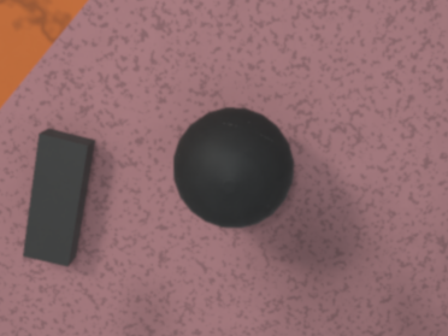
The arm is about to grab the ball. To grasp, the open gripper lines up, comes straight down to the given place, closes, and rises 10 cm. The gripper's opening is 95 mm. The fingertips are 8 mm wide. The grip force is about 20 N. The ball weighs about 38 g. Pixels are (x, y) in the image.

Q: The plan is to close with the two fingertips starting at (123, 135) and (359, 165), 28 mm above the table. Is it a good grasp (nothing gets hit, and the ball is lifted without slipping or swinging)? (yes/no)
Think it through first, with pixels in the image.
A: Way in: clear.
The fingers overlap it by 21 mm from their tips.
Width at the pads: 46 mm
Once gripped, the pads press on it about 15° from head-on.
Weight: about 38 g
Center of mass: (233, 168), 9 mm horizontally from the middle of where it's gripped
The pads can hold that.
Answer: yes
